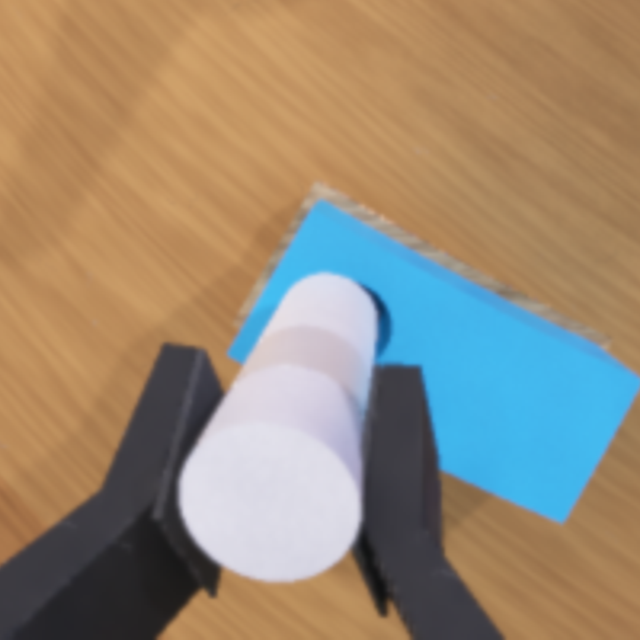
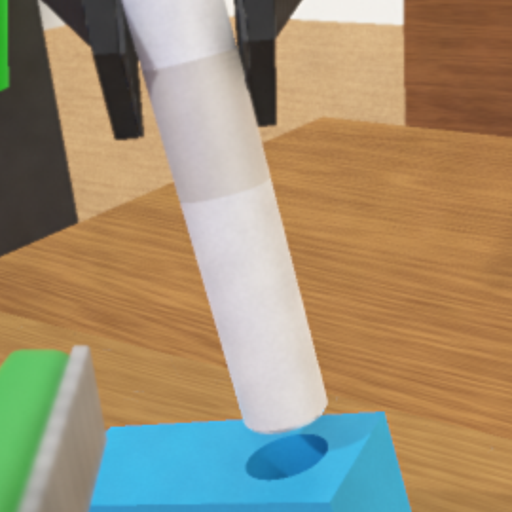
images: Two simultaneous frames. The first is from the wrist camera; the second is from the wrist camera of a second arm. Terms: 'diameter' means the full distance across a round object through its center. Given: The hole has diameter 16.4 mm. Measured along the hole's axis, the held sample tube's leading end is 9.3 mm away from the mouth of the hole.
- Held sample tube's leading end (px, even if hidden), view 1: x=328, y=319
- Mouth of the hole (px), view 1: x=344, y=325
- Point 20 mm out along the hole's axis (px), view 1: x=342, y=345
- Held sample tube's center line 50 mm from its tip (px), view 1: x=302, y=399
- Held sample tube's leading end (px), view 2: x=287, y=415
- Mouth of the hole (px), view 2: x=286, y=456
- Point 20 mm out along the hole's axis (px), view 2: x=256, y=363
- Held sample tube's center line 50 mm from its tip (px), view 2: x=213, y=148
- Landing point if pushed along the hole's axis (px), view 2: x=300, y=458
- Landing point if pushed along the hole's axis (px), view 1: x=330, y=310
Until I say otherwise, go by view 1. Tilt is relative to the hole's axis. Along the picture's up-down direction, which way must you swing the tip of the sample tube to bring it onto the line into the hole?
Downward
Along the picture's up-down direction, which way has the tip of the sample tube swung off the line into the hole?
Upward
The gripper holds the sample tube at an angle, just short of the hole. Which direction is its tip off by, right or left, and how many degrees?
Right, 2 degrees
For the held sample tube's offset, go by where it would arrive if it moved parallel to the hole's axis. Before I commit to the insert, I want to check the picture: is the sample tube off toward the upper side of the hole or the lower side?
It's off toward the upper side in the picture.
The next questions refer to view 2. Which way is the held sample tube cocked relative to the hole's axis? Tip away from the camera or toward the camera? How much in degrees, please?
Toward, 3°
